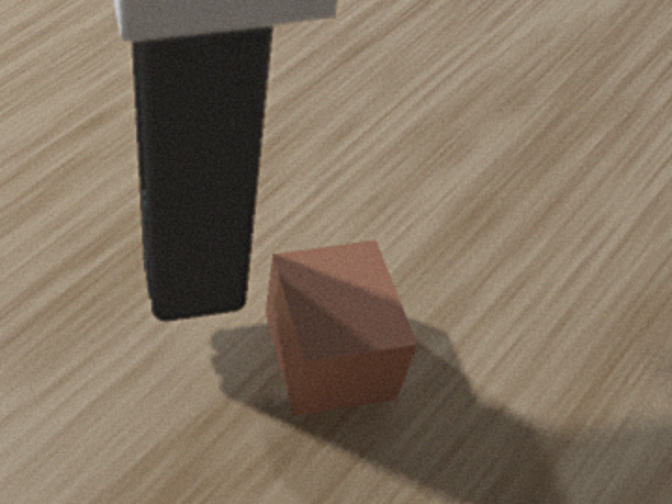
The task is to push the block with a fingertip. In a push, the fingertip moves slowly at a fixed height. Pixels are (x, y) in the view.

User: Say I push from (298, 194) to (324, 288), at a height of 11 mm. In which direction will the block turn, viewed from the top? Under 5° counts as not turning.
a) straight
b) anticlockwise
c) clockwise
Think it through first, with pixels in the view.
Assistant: In the view, it goes mostly down.
The center of mass is at (335, 327).
The push's line passes through the center of mass.
Pushing down, through the center of mass, slides it with almost no turn.
Answer: a
